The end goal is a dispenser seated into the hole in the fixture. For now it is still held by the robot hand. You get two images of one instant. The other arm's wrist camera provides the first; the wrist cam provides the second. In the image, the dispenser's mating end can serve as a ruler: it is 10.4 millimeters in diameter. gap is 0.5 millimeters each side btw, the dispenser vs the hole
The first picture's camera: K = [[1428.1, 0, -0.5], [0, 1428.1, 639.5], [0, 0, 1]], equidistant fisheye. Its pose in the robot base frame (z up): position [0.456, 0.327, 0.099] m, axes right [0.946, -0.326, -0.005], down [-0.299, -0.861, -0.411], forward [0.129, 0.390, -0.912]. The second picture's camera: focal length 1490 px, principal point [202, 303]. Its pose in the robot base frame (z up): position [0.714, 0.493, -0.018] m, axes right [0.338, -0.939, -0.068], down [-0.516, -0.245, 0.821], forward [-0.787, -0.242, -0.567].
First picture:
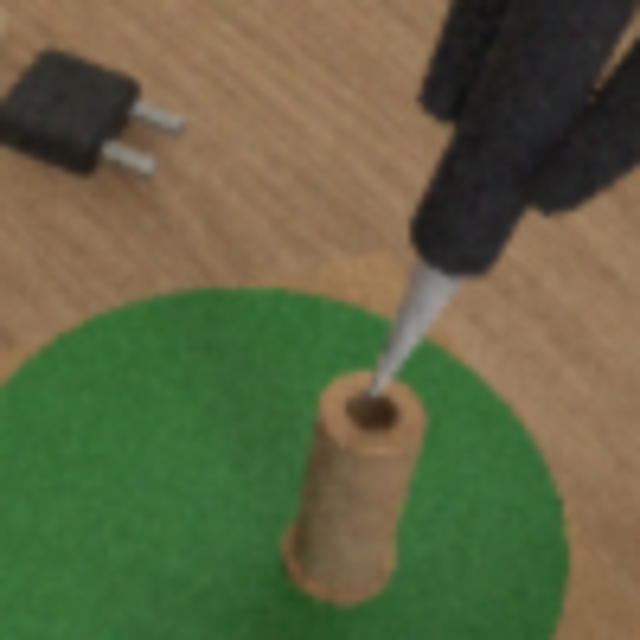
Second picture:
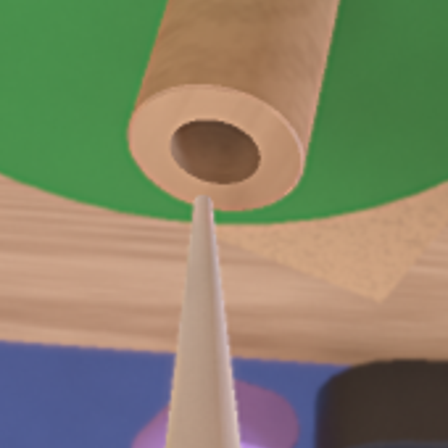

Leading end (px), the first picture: [372, 392]
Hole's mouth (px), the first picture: [372, 411]
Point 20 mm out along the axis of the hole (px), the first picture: [388, 344]
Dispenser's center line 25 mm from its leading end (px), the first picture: [411, 320]
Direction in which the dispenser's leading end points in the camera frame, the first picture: [-0.07, 0.38, 0.92]
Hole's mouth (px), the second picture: [214, 152]
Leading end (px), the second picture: [202, 200]
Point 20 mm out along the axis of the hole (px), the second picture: [182, 276]
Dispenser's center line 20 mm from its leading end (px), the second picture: [202, 333]
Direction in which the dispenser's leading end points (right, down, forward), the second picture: [0.00, -0.80, 0.60]
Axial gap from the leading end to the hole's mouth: 6.9 mm
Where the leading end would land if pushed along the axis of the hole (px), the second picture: [213, 160]
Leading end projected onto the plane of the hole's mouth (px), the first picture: [367, 414]

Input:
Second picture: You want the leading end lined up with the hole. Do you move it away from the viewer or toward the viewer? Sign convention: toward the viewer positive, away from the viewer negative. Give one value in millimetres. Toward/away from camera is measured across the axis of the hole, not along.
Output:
1.4

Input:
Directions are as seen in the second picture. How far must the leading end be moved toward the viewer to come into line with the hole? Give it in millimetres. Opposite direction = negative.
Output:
1.4

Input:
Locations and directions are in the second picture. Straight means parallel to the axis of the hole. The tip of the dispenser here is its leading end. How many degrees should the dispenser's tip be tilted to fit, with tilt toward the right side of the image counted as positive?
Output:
11°

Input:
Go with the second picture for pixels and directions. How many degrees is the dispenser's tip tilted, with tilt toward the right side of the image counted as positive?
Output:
-11°
